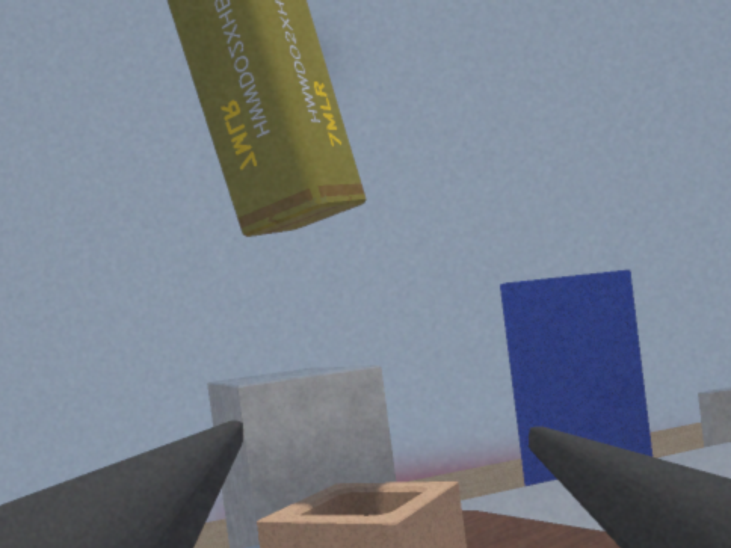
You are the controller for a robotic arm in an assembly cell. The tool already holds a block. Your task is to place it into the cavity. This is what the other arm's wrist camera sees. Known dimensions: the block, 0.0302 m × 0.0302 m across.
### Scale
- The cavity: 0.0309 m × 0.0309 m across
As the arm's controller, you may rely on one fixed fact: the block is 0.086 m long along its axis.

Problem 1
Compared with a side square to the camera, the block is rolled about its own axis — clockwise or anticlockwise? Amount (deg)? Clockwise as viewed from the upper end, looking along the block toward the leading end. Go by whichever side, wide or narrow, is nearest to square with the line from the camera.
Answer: 32 degrees clockwise
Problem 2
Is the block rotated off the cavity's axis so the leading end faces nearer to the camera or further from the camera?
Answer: further
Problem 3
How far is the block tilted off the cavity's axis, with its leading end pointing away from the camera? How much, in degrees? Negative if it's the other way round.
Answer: 5
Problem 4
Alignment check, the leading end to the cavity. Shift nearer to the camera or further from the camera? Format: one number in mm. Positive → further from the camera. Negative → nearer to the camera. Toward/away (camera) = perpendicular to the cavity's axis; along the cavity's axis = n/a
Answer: 3
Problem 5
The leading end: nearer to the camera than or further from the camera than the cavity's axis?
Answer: nearer
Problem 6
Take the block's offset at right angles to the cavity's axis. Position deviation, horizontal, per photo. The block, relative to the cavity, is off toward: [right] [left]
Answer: Left
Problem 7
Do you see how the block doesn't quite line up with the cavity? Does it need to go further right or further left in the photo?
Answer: It needs to go further right.
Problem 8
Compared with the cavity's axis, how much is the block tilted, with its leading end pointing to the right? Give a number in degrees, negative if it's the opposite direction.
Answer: 10
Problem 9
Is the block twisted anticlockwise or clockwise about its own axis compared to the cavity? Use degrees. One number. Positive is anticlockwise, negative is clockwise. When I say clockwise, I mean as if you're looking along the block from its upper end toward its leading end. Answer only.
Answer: -1
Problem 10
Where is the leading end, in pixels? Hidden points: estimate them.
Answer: [306, 219]
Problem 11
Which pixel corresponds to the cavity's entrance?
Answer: [361, 500]
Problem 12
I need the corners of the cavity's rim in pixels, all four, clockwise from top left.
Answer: [291, 513], [343, 488], [427, 487], [383, 514]
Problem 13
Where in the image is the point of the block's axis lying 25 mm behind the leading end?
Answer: [281, 137]
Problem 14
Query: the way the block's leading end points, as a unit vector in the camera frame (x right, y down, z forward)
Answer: [0.29, 0.95, 0.11]
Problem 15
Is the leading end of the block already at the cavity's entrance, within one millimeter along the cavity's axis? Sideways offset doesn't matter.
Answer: no
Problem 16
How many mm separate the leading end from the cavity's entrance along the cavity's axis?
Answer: 86 mm
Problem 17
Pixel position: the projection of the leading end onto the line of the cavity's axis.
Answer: [324, 219]
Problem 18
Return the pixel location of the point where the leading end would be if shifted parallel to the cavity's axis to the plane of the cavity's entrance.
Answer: [344, 505]
